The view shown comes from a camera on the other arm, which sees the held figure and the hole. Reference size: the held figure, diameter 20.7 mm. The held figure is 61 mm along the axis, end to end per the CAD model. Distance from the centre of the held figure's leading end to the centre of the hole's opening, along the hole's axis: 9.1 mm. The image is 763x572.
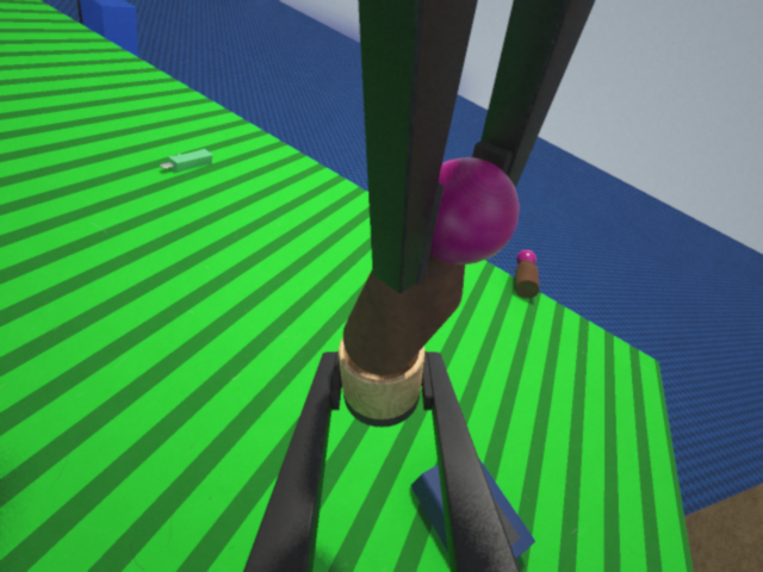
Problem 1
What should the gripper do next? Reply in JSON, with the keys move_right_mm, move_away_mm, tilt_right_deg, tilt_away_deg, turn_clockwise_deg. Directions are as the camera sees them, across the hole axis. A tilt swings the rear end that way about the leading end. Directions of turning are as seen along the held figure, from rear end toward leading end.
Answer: {"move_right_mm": 0.9, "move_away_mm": 4.9, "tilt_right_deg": -17, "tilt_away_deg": 14, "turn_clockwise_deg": 0}
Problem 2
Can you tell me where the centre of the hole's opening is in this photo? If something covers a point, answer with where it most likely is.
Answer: (381, 347)
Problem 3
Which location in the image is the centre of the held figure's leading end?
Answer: (378, 340)
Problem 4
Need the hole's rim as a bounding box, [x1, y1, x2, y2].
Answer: [343, 320, 419, 379]
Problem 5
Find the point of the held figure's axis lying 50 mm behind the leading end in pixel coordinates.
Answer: (459, 218)
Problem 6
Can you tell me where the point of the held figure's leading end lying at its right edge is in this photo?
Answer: (411, 345)
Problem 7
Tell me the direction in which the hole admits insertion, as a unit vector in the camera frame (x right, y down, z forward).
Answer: [0.00, 0.75, 0.66]
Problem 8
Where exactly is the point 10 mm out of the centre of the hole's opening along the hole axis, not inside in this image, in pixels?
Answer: (381, 325)
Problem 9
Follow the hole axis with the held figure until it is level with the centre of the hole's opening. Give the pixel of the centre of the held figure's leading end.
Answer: (378, 360)
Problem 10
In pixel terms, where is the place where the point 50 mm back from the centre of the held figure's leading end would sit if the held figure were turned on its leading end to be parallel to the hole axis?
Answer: (377, 172)
